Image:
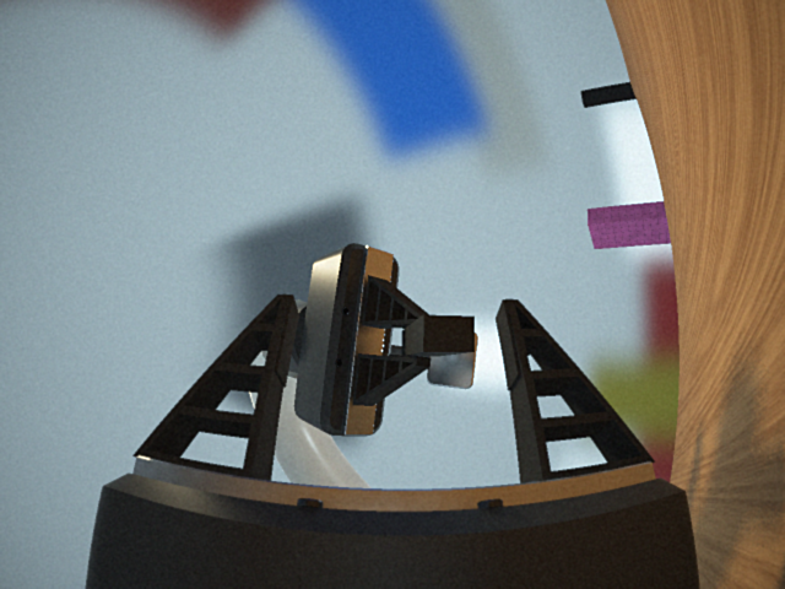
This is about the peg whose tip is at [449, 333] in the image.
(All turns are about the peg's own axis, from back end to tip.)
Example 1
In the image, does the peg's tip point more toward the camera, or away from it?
Toward
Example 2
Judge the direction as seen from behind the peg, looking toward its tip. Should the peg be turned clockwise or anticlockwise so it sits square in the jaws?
Anticlockwise
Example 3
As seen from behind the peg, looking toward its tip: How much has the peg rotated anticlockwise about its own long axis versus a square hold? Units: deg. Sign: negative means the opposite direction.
-6
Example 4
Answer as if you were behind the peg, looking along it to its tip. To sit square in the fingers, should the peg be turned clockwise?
No
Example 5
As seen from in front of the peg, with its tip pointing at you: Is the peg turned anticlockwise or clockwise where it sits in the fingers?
Anticlockwise
